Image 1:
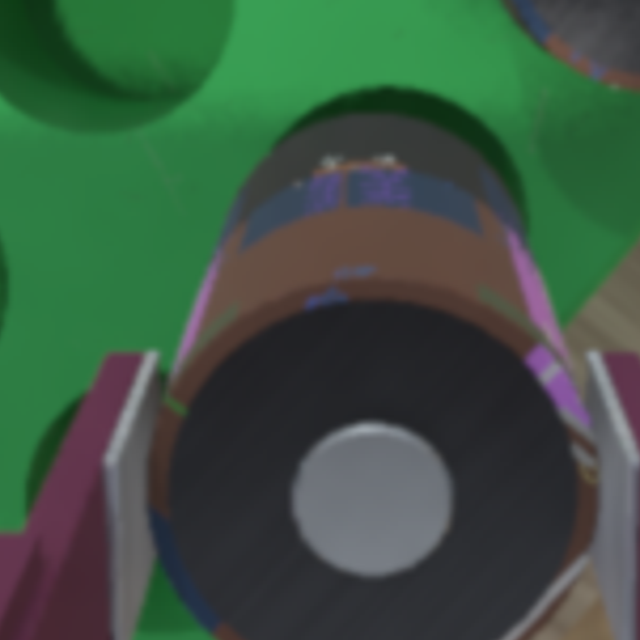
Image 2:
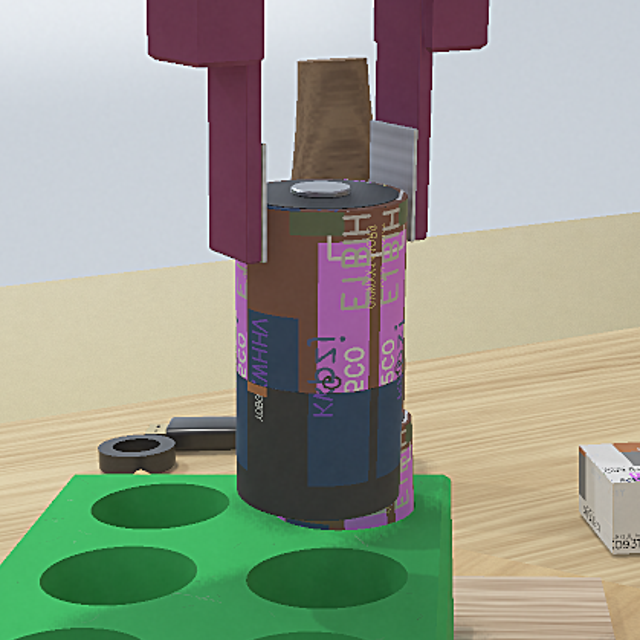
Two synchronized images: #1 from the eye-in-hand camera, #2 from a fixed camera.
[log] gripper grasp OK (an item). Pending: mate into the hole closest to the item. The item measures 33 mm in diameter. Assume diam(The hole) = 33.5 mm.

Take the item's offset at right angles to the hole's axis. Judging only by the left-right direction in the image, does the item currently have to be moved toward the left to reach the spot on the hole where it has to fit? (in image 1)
No
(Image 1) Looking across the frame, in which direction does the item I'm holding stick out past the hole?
To the left.
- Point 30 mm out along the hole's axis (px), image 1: [390, 276]
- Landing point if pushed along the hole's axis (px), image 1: [373, 231]
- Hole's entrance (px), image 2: [326, 576]
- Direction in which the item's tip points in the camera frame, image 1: [0.00, -0.23, 0.97]
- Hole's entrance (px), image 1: [388, 225]
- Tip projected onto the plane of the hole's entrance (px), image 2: [321, 579]
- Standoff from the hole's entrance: 19.4 mm
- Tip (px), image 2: [317, 489]
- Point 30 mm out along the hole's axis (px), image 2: [321, 437]
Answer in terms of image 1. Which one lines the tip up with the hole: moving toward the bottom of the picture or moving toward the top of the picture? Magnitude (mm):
Up, 0.8 mm
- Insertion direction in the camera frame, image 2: [0.05, 0.98, 0.21]
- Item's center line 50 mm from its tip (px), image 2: [320, 249]
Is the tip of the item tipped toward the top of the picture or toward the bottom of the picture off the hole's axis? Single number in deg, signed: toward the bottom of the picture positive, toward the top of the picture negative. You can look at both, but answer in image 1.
-5
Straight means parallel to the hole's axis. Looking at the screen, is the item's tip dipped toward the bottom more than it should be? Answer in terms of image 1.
No
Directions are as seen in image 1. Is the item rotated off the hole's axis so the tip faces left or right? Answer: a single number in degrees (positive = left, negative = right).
0
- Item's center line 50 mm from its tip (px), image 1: [372, 438]
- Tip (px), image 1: [372, 263]
